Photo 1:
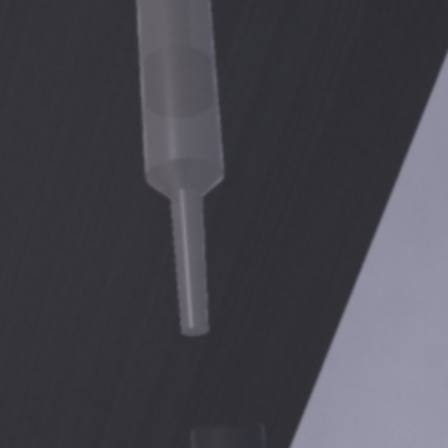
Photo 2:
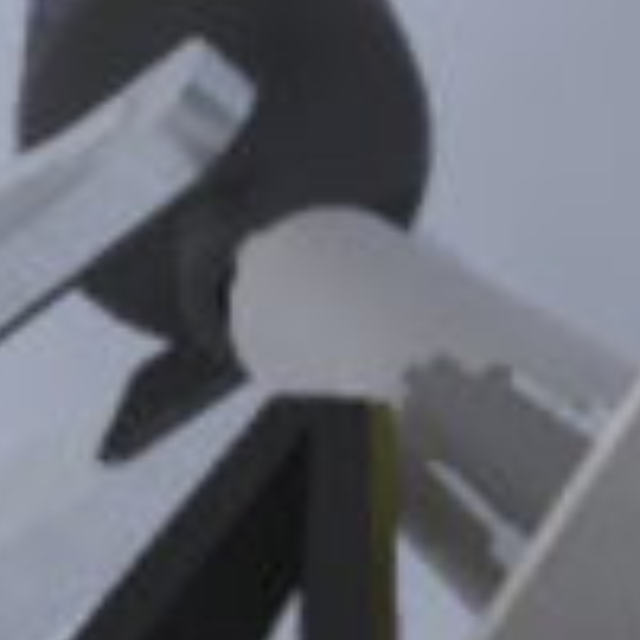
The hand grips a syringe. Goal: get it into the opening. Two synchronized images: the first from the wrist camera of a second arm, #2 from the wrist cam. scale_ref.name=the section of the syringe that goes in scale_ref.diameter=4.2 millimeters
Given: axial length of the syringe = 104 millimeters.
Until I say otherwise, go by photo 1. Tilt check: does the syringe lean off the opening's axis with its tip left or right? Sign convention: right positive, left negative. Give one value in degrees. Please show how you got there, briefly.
Tip at (194, 331)
30 mm back along its center line: (181, 125)
If it were straight, that would be at (184, 108)
The difference has a component of 4.6 px left
At about 7.39 px/mm, that's 4.6 / 7.39 = 0.6 mm
Its back end leans asin(0.6 / 30) = 1° that way, so its tip points right
=> 1

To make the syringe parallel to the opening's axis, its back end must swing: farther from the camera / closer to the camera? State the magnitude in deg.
Closer, 11 degrees

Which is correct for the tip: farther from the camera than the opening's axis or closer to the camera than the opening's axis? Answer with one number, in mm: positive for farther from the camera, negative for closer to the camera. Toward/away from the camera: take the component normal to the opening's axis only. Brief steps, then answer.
Photo 1: tip at (194, 331), opening at (227, 426)
Photo 2: tip at (266, 258), opening at (250, 298)
Let g be the gap along the axis, d the offset away from photo 1's camera, and s the offset to the right in photo 1
s ≈ -3.5 mm
In photo 1 it looks 12.2 mm out along the axis: 1.0 g - 0.05 d = 12.2
In photo 2 it looks 1.3 mm across the axis (right is positive): 0.71 d + 0.7 s = 1.3
Solving: g = 12.5 mm, d = 5.3 mm
=> 5.3

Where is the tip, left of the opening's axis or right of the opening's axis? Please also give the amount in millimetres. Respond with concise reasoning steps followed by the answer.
Tip at (194, 331), opening at (227, 426)
Gap along the axis ≈ 12.5 mm
Pushed straight in, it lands at (199, 429)
Its miss has a component of 28.5 px left
Scale that way ≈ 8.12 px/mm
Offset = 28.5 / 8.12 = 3.5 mm
=> Left, 3.5 mm
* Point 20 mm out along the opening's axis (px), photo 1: (219, 264)
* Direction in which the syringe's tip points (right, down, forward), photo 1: [0.10, 0.92, -0.38]
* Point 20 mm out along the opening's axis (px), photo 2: (268, 401)
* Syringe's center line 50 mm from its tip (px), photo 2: (443, 398)
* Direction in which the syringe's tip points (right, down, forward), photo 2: [-0.15, -0.16, 0.98]
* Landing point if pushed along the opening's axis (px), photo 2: (255, 202)

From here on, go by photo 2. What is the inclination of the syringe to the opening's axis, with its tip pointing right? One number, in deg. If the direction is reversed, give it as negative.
-7

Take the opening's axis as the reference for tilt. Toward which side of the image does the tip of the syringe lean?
Left
